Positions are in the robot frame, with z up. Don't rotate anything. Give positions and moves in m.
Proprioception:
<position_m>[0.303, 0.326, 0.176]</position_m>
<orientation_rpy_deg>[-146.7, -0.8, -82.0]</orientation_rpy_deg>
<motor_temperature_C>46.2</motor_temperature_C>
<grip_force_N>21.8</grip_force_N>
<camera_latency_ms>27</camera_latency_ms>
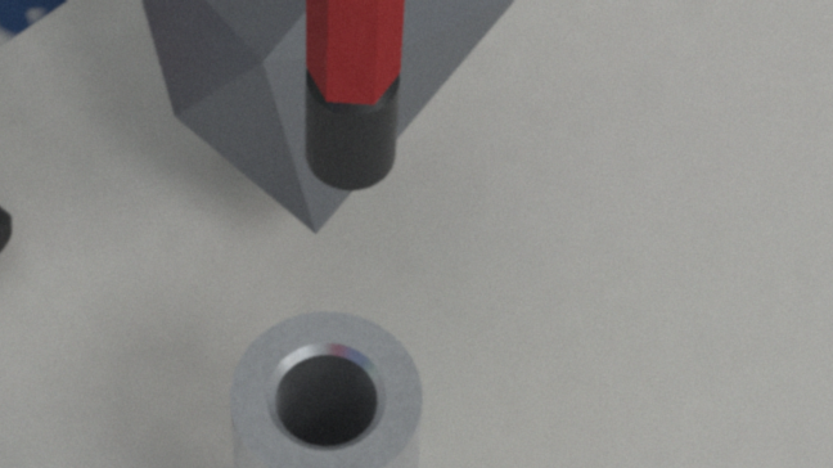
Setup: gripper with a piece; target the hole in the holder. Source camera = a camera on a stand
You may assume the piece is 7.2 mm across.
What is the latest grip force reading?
21.8 N
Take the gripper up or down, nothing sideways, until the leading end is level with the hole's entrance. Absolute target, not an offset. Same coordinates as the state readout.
[0.303, 0.326, 0.138]
